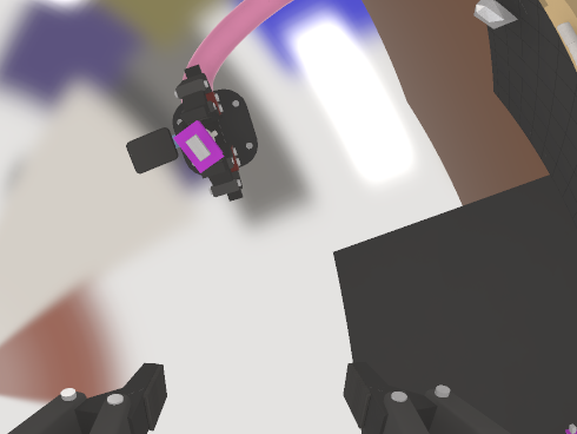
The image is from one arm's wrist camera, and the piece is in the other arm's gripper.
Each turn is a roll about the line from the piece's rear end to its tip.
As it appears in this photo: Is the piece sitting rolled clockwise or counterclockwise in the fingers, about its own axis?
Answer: counterclockwise
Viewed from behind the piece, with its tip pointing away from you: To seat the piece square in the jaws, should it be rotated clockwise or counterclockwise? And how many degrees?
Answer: counterclockwise, 17°
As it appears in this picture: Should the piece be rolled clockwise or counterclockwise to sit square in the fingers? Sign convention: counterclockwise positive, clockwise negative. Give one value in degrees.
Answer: -17
